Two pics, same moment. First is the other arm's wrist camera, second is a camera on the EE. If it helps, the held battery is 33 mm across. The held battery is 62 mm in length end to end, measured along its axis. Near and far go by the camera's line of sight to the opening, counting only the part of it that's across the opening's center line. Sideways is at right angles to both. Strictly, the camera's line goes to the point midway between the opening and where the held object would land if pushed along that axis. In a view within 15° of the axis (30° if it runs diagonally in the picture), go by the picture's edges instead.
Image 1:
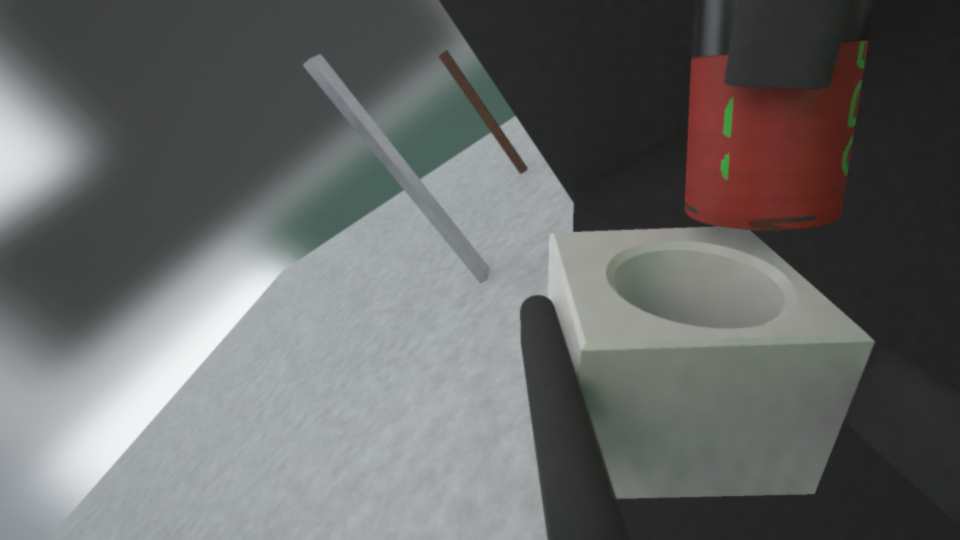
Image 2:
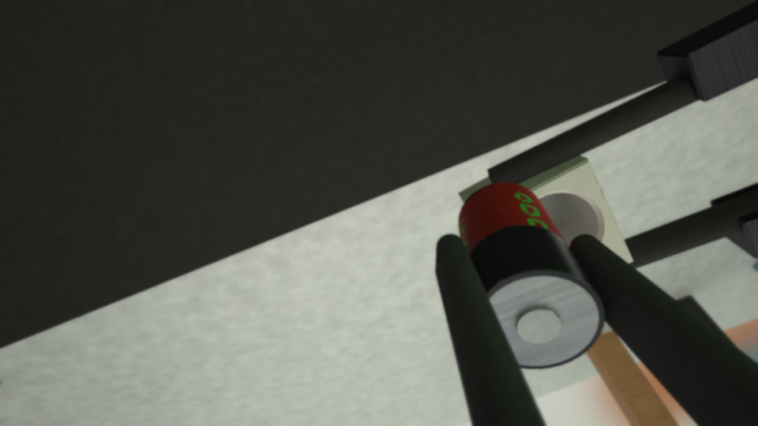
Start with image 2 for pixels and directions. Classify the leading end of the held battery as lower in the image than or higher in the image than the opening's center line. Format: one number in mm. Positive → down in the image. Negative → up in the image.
-8.0
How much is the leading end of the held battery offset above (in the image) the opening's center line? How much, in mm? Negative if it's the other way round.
8.0
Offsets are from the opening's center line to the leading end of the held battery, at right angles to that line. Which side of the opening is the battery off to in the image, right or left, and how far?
Left, 26.7 mm
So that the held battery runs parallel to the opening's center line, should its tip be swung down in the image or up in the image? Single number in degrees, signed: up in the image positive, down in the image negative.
-7
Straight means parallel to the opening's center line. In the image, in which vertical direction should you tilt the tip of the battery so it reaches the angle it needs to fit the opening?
Down
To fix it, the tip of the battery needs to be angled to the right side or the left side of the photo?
It needs to be angled to the left side.
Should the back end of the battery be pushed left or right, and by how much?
Right, 5°
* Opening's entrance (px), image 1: (695, 278)
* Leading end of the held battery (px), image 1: (758, 211)
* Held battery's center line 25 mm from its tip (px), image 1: (768, 103)
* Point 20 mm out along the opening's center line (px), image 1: (711, 190)
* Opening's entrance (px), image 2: (558, 233)
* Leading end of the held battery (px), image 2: (500, 220)
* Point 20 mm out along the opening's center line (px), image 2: (579, 253)
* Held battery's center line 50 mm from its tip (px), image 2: (528, 297)
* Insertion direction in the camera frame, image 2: [0.02, -0.32, 0.95]
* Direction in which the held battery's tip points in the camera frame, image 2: [0.11, -0.42, 0.90]
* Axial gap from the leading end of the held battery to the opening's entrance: 7.0 mm
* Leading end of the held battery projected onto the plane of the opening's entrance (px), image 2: (495, 215)
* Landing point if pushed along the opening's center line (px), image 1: (752, 238)
